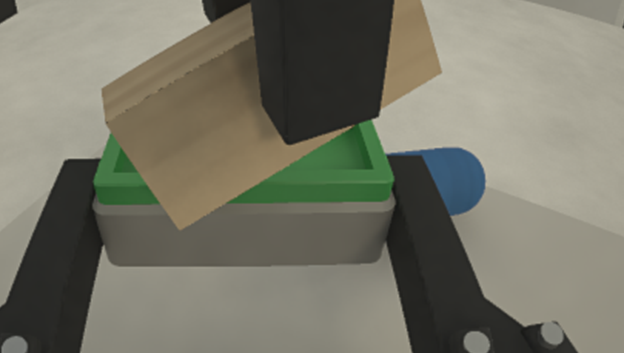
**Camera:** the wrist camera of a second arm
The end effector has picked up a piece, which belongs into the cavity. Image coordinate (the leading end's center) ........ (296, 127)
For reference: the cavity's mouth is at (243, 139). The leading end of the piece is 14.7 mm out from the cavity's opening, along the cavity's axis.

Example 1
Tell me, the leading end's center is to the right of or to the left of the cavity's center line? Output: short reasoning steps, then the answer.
Leading end at (296, 127), cavity at (243, 139)
Gap along the axis ≈ 14.7 mm
Pushed straight in, it lands at (292, 194)
Its miss has a component of 50.1 px to the right
Scale that way ≈ 5.04 px/mm
Offset = 50.1 / 5.04 = 9.9 mm
Answer: Right

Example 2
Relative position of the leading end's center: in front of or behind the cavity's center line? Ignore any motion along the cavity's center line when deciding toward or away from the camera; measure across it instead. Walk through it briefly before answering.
Leading end at (296, 127), cavity at (243, 139)
Gap along the axis ≈ 14.7 mm
Pushed straight in, it lands at (292, 194)
Its miss has a component of 52.8 px toward the viewer
Scale that way ≈ 3.09 px/mm
Offset = 52.8 / 3.09 = 17.1 mm
Answer: In front

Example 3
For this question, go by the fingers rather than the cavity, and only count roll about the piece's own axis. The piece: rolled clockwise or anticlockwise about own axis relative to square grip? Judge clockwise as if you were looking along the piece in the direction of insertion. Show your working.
Across its leading end, its midline runs from (170, 203) to (411, 60)
Square in the fingers, that would run from (168, 196) to (419, 63)
So it's rolled about 6° anticlockwise
Answer: Anticlockwise

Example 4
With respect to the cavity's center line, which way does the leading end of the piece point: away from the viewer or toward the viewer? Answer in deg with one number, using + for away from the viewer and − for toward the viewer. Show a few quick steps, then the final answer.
If it were straight, the piece would be seen about 57° from end-on
It's seen about 61° from end-on
Its tail end leans 61 - 57 = 4° away from the viewer, so its leading end points toward the viewer
Answer: -4

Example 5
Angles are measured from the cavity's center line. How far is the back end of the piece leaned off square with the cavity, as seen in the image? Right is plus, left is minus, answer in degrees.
-25°

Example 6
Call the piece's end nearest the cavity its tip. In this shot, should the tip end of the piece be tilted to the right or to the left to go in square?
It should be tilted to the left.

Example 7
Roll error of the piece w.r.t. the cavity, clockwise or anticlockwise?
Anticlockwise

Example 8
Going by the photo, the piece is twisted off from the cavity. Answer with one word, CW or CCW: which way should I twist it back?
CW

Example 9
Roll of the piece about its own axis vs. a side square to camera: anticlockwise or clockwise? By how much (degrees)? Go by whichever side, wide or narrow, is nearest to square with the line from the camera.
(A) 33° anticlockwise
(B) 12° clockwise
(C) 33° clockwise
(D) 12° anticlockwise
D
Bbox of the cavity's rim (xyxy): [112, 113, 374, 172]
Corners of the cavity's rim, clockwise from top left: (130, 116), (354, 113), (374, 169), (112, 172)
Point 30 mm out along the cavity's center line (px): (241, 5)
